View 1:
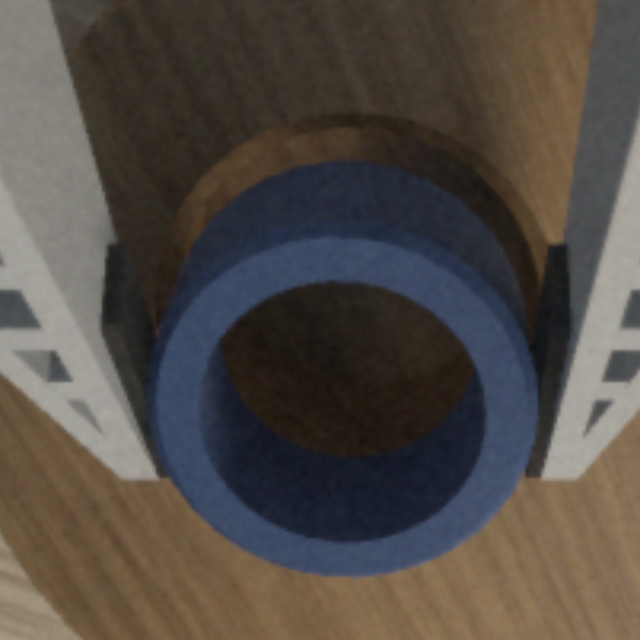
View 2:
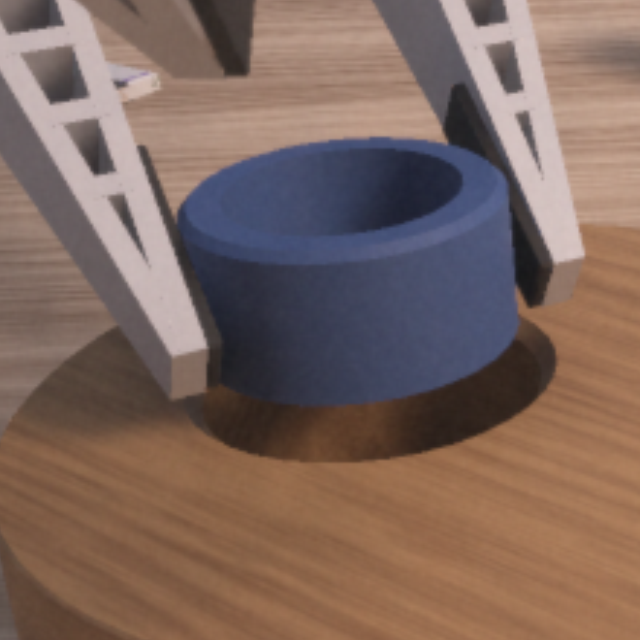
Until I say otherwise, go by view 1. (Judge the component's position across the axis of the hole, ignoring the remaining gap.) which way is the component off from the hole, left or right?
left
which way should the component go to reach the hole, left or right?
right
